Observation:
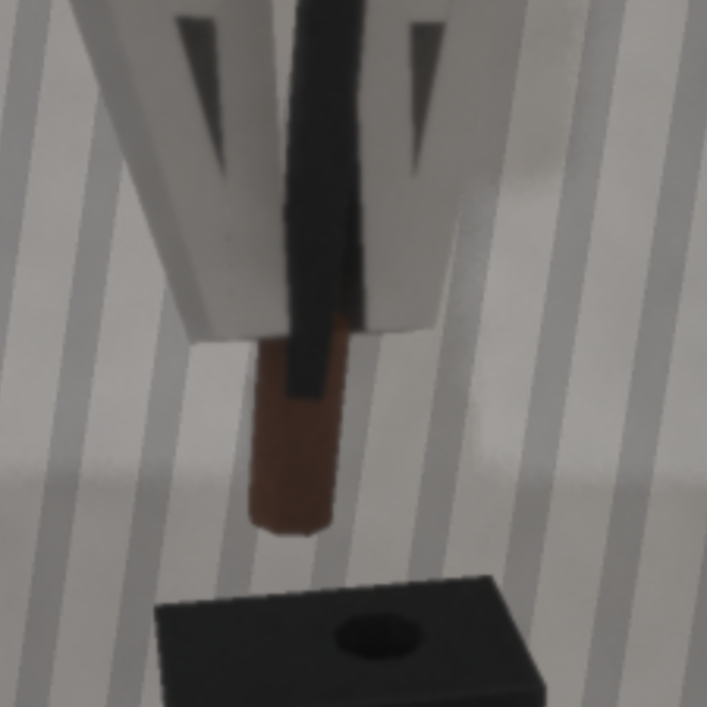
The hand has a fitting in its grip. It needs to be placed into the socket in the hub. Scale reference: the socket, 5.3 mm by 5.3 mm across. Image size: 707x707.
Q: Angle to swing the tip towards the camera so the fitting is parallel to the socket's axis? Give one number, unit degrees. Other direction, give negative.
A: 2
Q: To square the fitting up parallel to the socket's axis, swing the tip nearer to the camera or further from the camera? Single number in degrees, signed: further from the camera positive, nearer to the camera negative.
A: -2
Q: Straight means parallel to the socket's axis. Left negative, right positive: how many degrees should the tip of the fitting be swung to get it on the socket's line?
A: 6°
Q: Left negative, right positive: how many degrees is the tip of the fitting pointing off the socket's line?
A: -6°
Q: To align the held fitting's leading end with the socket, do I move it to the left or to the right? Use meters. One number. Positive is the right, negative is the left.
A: 0.005
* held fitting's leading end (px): [289, 517]
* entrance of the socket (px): [379, 636]
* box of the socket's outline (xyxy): [333, 613, 426, 660]
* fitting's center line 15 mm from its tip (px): [310, 250]
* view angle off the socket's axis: 60°
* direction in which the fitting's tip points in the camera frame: [-0.09, 0.81, 0.58]
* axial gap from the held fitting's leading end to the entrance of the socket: 0.008 m
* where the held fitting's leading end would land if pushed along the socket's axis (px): [294, 638]
